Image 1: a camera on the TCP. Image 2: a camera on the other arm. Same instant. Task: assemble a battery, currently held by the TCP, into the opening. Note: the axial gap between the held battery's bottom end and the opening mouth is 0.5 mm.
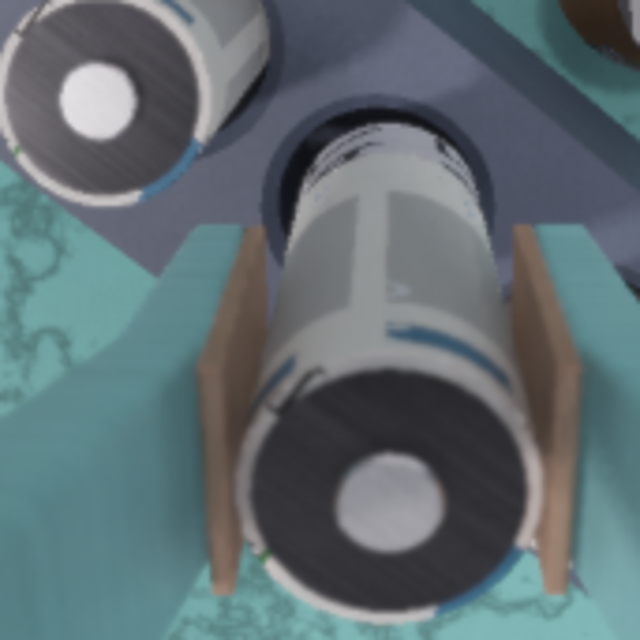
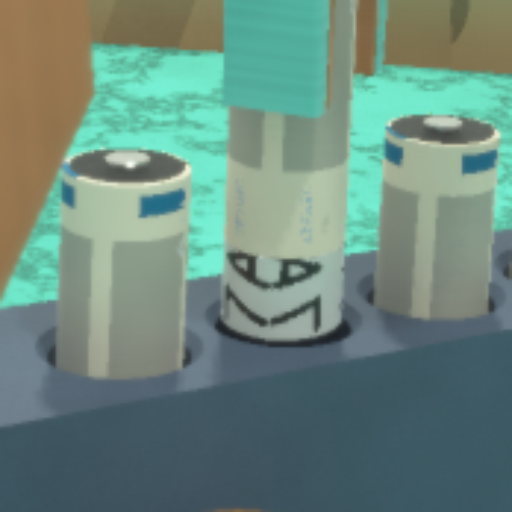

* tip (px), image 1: (389,210)
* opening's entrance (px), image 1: (377,209)
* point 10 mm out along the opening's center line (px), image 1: (374,234)
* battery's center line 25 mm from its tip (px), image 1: (389,279)
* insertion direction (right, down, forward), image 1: [0.05, -0.35, 0.94]
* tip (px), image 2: (281,317)
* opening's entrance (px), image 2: (283,317)
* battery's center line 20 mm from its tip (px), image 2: (286,209)
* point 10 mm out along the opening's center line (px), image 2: (286,263)
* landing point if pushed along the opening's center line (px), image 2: (281,319)
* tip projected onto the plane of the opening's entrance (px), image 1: (389,209)

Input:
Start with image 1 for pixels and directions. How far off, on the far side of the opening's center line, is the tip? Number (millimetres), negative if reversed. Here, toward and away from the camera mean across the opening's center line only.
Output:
-0.2

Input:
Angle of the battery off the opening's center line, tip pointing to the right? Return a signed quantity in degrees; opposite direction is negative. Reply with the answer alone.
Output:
-1.8

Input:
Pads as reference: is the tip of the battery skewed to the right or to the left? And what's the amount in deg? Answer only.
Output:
0.0°

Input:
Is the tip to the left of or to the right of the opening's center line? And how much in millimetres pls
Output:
right, 1.3 mm

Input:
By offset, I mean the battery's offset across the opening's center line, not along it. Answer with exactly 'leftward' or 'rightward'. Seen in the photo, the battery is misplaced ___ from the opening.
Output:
rightward
